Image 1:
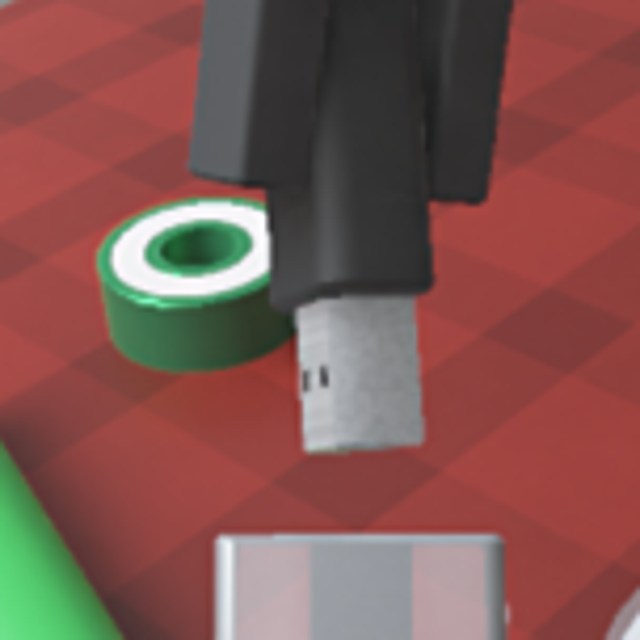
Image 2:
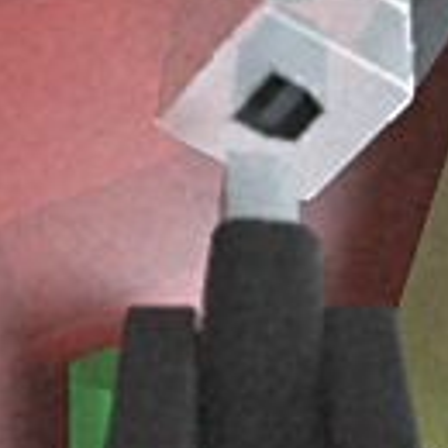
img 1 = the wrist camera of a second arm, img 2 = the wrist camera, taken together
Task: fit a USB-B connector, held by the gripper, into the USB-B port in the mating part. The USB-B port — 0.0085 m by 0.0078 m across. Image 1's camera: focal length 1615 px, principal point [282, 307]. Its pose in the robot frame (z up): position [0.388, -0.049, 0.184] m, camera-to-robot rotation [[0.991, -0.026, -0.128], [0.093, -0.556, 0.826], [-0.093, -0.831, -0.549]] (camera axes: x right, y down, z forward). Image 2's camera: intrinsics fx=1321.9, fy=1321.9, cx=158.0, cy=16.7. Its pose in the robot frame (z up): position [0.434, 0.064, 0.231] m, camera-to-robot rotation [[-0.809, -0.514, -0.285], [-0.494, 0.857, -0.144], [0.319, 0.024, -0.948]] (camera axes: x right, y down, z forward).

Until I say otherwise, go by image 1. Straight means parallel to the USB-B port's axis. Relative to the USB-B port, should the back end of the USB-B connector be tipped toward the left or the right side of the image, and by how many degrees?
Toward the right side, 3 degrees
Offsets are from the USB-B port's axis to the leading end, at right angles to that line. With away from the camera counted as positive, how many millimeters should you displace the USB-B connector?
-4 mm
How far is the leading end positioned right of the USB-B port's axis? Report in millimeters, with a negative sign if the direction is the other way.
0
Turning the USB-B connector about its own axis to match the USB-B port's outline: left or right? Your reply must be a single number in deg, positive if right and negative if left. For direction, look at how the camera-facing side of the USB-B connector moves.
-26
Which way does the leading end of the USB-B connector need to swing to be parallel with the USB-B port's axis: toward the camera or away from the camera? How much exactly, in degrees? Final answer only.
Toward, 2 degrees
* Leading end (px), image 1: [360, 448]
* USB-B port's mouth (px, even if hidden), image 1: [359, 540]
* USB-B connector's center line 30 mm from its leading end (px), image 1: [338, 87]
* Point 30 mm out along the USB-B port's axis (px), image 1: [355, 165]
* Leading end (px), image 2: [257, 178]
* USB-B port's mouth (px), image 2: [281, 110]
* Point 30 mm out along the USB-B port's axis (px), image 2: [267, 332]
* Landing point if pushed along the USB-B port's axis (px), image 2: [261, 130]
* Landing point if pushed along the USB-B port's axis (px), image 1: [361, 542]
